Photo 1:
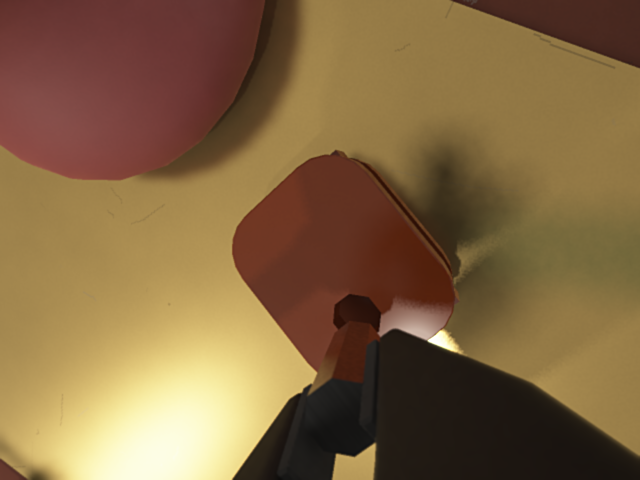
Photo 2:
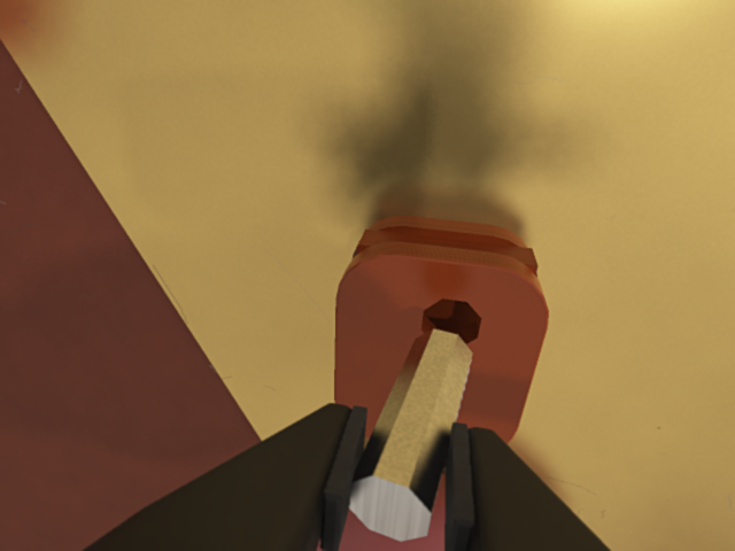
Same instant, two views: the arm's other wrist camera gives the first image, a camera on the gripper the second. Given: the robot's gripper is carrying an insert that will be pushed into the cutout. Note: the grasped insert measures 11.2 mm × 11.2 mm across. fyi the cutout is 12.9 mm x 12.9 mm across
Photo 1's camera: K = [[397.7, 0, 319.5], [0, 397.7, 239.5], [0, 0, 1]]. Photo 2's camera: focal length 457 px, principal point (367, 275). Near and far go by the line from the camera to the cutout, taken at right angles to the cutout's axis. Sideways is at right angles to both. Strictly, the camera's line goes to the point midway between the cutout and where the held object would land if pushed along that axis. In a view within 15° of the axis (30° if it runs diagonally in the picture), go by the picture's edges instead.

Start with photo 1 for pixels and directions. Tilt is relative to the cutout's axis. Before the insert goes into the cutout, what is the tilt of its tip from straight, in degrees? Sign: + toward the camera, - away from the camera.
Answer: -9°

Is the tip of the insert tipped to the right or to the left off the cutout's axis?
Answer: Left

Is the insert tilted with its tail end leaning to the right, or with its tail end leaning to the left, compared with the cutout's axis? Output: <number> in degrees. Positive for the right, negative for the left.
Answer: 4

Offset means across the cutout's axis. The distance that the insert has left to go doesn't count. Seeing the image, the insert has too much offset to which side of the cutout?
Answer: The right

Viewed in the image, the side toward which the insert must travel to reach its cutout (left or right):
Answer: Left
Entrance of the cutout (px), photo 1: (356, 318)
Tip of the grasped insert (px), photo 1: (357, 345)
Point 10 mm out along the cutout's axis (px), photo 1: (348, 331)
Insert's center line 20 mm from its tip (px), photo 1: (350, 379)
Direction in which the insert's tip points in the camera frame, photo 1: [0.15, -0.04, 0.99]
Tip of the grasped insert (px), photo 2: (441, 355)
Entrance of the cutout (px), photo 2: (450, 324)
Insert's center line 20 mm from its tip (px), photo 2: (415, 429)
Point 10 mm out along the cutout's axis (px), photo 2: (450, 351)
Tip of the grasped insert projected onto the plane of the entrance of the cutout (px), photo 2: (444, 312)
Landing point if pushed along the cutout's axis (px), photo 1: (368, 322)

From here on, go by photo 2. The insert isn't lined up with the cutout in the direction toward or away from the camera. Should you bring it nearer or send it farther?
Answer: Farther
